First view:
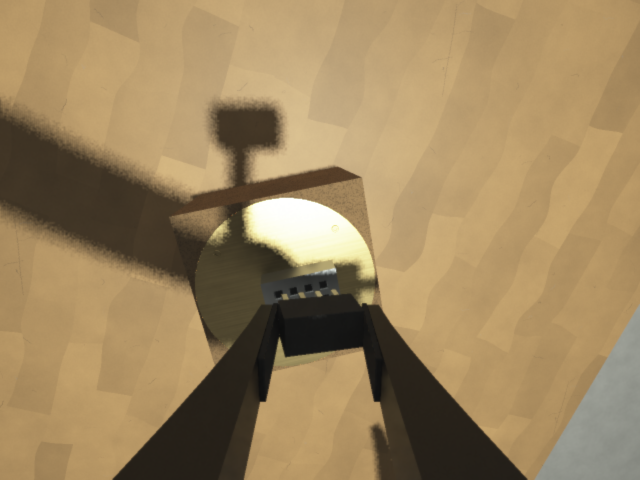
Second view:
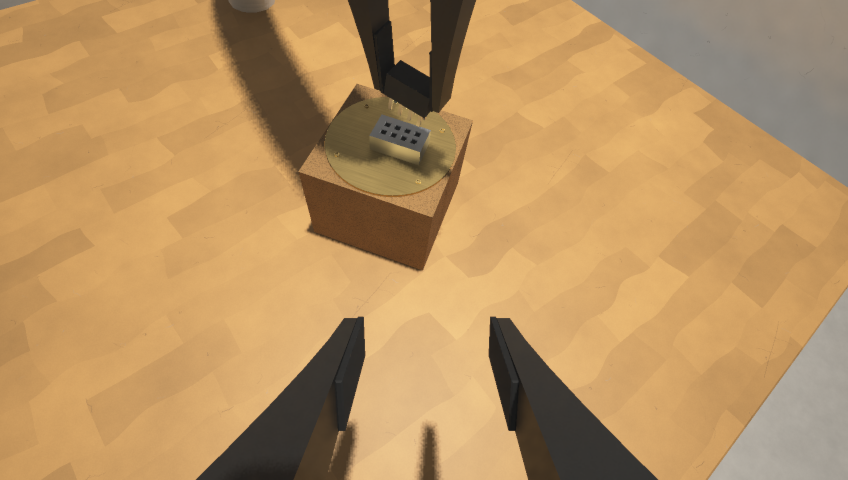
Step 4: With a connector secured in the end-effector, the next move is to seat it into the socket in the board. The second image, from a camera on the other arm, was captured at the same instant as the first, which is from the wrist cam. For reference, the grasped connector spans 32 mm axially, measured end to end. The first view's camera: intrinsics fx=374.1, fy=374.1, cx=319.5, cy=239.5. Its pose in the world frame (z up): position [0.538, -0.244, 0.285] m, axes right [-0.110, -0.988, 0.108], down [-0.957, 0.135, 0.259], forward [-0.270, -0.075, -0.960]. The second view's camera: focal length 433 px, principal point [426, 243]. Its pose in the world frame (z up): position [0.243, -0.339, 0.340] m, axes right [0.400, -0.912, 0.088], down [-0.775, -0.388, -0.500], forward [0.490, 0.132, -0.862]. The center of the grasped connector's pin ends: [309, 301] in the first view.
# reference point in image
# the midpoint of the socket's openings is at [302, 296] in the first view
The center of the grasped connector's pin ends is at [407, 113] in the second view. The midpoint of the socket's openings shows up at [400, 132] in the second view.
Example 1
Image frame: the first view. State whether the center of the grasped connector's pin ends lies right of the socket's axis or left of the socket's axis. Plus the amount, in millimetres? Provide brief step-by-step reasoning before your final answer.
Leading end at [309, 301], socket at [302, 296]
Gap along the axis ≈ 16.7 mm
Pushed straight in, it lands at [306, 288]
Its miss has a component of 5.2 px right
Scale that way ≈ 1.9 px/mm
Offset = 5.2 / 1.9 = 2.7 mm
Answer: Right, 2.7 mm
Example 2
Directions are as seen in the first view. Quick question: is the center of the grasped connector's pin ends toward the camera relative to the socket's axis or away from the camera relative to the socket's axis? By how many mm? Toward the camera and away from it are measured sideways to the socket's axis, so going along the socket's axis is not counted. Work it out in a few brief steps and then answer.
The first view: leading end at [309, 301], socket at [302, 296]
The second view: leading end at [407, 113], socket at [400, 132]
Let g be the gap along the axis, d the offset away from the first view's camera, and s the offset to the right in the first view
s ≈ 2.7 mm
In the first view it looks 2.9 mm out along the axis: 0.41 g + 0.91 d - 0.02 s = 2.9
In the second view it looks 13.8 mm out along the axis: 0.7 g - 0.67 d - 0.26 s = 13.8
Solving: g = 16.6 mm, d = -4.3 mm
Answer: Toward, 4.3 mm
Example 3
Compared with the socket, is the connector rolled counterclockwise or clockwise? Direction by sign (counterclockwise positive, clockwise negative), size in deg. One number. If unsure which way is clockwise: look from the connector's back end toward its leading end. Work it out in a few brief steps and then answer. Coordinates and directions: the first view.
Across its leading end, its midline runs from [281, 304] to [335, 299]
Matched to the socket, that would run from [282, 309] to [334, 294]
So it's rolled about 11° clockwise
Answer: -11
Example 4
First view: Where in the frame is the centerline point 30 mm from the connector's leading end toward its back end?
[323, 331]
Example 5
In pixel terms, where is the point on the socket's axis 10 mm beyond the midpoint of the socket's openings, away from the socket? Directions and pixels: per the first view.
[303, 304]
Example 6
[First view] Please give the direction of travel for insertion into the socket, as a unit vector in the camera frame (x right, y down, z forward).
[-0.11, -0.26, 0.96]
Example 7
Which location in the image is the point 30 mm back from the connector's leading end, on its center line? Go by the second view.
[414, 81]
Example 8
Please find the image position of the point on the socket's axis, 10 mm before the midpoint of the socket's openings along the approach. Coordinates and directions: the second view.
[400, 122]
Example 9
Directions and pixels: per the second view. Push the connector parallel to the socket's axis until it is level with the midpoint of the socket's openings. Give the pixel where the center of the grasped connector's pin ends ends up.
[406, 130]
